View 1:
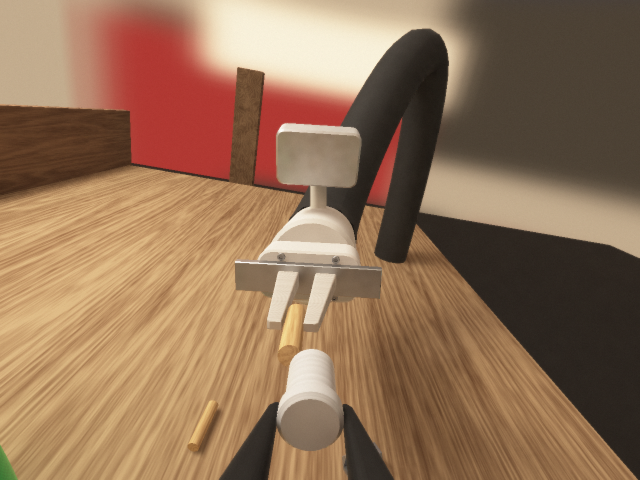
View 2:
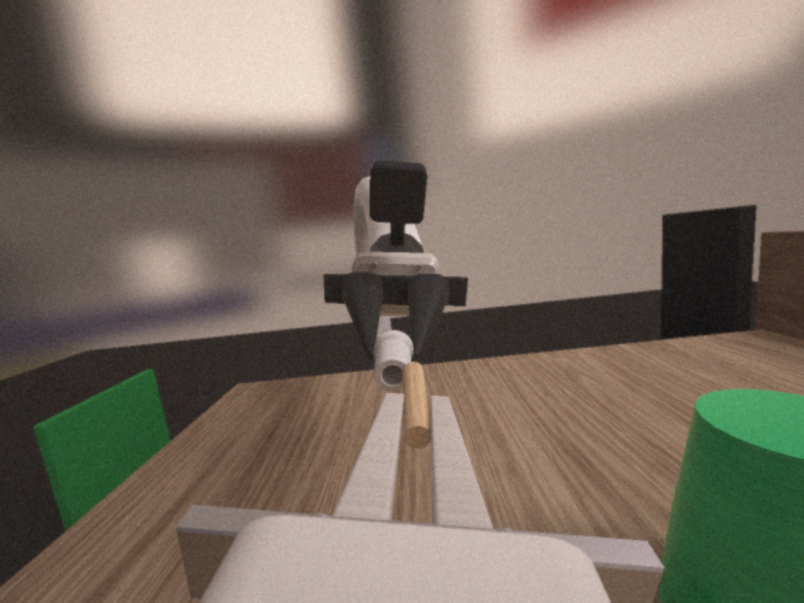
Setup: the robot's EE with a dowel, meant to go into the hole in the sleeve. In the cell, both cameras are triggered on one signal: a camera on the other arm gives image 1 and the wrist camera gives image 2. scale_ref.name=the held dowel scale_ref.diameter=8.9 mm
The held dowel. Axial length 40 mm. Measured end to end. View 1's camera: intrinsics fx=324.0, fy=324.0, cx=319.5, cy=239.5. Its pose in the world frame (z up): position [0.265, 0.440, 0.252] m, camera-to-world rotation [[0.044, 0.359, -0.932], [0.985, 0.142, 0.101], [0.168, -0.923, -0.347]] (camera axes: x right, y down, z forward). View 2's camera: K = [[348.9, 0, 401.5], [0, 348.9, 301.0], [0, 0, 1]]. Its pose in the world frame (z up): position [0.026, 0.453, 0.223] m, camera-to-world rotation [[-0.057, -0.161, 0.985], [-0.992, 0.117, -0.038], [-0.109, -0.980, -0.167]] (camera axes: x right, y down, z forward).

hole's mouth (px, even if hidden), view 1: [311, 369]
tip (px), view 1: [289, 355]
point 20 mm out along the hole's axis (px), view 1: [312, 342]
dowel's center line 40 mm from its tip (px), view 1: [296, 312]
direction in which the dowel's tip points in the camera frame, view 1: [0.01, 0.19, -0.98]
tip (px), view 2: [412, 371]
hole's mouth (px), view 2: [392, 376]
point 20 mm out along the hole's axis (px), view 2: [392, 404]
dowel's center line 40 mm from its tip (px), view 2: [417, 436]
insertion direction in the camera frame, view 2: [-0.01, -0.33, 0.94]
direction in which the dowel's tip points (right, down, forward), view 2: [-0.01, -0.33, 0.94]
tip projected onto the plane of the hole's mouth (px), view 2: [412, 368]
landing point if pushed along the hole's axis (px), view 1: [289, 359]
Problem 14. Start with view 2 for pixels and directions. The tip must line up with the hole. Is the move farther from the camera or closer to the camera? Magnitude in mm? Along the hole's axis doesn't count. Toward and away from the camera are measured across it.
farther, 3.4 mm
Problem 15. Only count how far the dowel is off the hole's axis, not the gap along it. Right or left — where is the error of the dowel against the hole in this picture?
Right
